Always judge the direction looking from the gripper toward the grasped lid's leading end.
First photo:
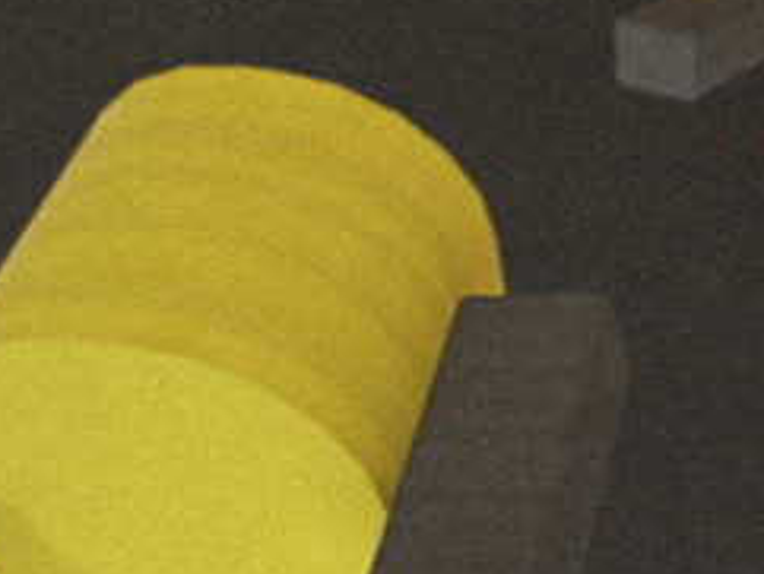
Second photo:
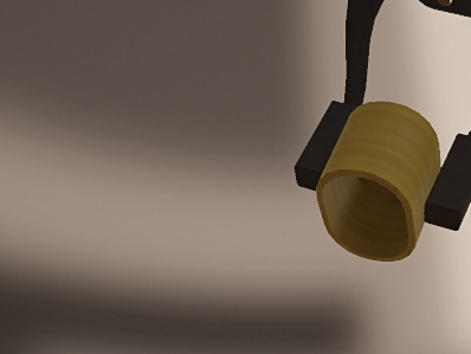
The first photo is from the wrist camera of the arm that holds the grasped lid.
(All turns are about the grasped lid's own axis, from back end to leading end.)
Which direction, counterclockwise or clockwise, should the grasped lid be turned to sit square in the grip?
counterclockwise
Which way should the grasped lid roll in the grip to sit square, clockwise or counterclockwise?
counterclockwise
